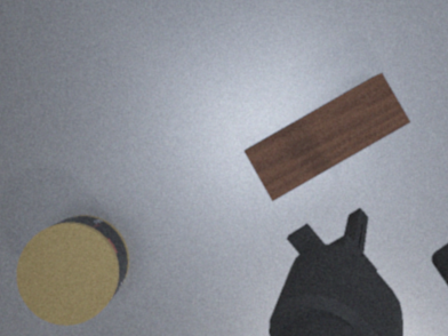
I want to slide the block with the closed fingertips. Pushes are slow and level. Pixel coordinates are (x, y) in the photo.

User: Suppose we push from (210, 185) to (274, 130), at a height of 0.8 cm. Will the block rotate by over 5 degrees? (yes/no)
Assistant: yes
